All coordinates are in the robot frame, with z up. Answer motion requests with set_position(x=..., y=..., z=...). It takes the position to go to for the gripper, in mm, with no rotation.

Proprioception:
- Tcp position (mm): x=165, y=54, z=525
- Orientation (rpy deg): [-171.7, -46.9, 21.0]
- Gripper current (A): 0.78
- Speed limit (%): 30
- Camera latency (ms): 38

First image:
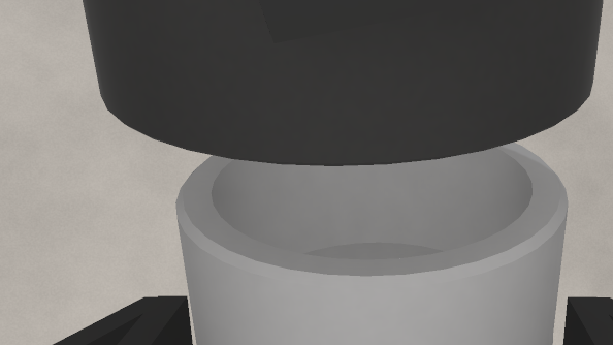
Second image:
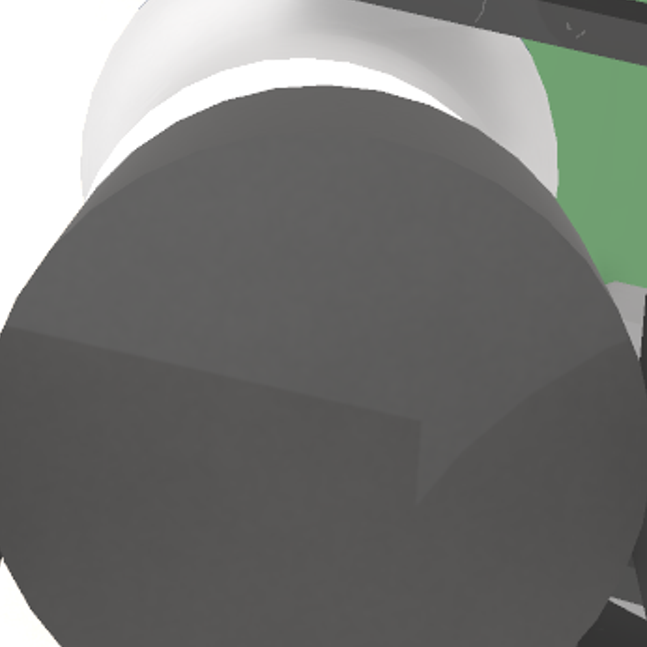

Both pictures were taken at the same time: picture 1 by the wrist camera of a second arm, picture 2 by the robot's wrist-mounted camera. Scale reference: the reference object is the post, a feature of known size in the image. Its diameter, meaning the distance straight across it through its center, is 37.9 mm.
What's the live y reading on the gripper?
54
